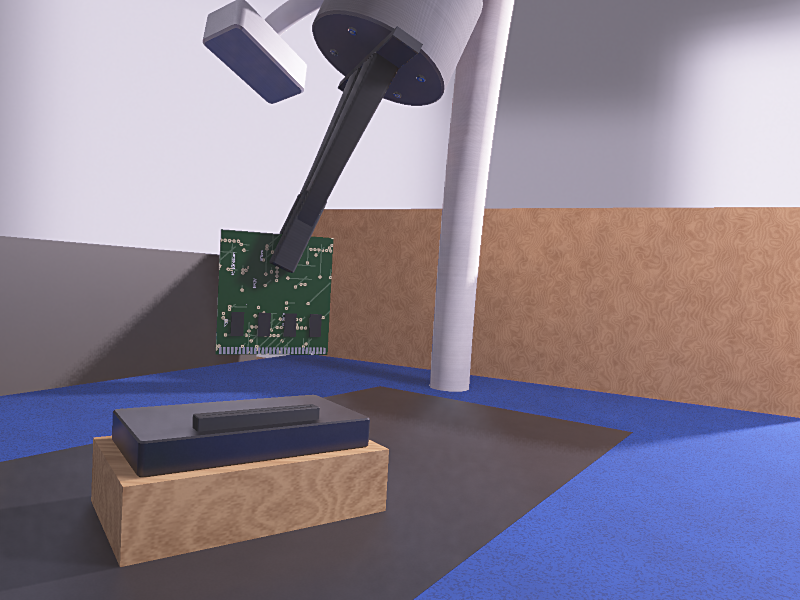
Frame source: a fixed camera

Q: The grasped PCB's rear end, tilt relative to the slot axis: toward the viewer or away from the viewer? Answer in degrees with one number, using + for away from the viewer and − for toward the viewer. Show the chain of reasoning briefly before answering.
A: If it were straight, the grasped PCB would be seen about 82° from end-on
It's seen about 82° from end-on
Its rear end leans 82 - 82 = 0°
Answer: 0
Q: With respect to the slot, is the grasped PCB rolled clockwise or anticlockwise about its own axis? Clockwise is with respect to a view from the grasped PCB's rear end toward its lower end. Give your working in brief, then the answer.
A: Across its lower end, its midline runs from x=217, y=354 to x=325, y=354
Matched to the slot, that would run from x=219, y=356 to x=321, y=353
So it's rolled about 12° clockwise
Answer: clockwise
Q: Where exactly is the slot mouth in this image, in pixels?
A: x=259, y=410
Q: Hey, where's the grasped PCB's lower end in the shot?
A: x=273, y=354
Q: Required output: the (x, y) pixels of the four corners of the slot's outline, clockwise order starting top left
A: x=202, y=414, x=309, y=405, x=310, y=406, x=204, y=415
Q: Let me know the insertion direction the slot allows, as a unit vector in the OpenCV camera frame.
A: [-0.06, 1.00, 0.04]
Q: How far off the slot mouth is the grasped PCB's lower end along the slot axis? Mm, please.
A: 30.0 mm
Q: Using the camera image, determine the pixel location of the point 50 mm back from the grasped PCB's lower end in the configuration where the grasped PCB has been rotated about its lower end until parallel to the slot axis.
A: x=277, y=262
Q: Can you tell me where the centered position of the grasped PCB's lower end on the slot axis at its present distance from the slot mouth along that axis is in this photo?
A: x=262, y=354
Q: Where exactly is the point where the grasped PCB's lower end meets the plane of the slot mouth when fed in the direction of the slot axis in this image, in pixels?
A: x=270, y=409
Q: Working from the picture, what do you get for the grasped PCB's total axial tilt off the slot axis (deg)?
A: 0°
